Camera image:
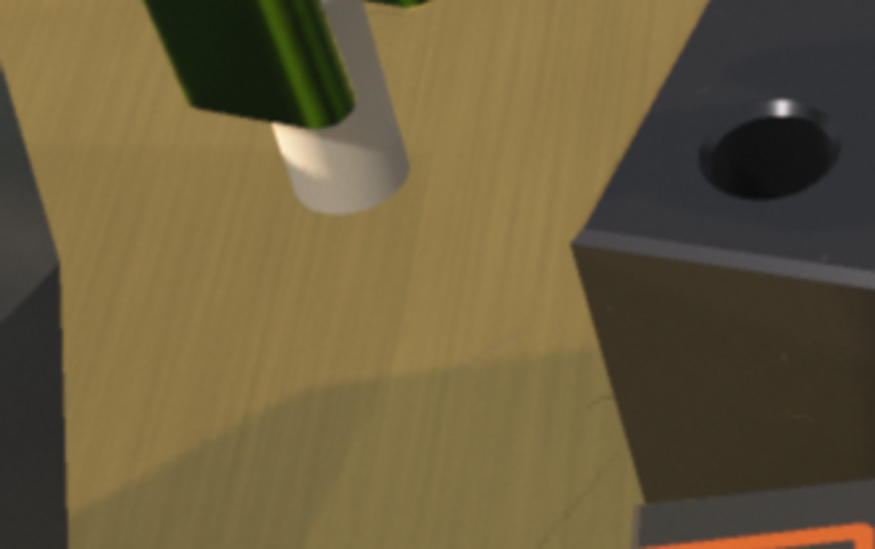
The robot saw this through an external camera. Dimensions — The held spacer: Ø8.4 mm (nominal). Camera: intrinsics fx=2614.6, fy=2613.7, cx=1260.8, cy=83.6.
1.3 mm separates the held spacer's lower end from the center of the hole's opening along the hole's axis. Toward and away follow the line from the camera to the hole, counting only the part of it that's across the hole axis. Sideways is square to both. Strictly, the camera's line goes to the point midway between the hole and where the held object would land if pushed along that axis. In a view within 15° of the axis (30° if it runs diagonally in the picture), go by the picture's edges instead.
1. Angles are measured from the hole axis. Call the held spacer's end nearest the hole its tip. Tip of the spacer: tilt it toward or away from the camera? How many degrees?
Away, 3°
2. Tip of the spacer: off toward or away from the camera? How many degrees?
Toward, 3°
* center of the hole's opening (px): (770, 149)
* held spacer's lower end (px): (352, 176)
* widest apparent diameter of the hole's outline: 124 px
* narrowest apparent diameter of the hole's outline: 83 px
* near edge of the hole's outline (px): (784, 190)
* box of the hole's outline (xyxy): [708, 107, 831, 193]
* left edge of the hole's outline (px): (710, 166)
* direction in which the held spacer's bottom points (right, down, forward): [0.01, 0.77, 0.64]
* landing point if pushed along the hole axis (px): (356, 188)
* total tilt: 4°
